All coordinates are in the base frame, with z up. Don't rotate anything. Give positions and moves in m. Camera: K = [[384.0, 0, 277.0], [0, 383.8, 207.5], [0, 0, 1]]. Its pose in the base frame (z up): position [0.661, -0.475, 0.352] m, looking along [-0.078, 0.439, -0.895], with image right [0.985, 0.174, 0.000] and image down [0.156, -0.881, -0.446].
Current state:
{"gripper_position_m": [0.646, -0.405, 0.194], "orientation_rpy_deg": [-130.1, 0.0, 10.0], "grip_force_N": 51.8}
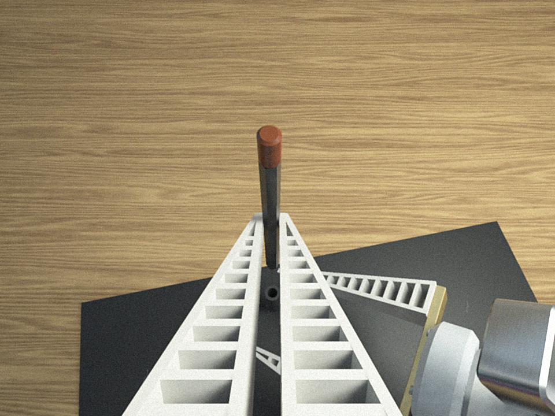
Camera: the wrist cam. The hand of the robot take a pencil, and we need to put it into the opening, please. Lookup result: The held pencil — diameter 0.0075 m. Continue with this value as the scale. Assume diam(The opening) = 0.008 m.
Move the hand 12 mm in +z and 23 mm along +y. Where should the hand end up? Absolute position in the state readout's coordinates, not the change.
[0.646, -0.382, 0.206]
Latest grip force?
51.8 N
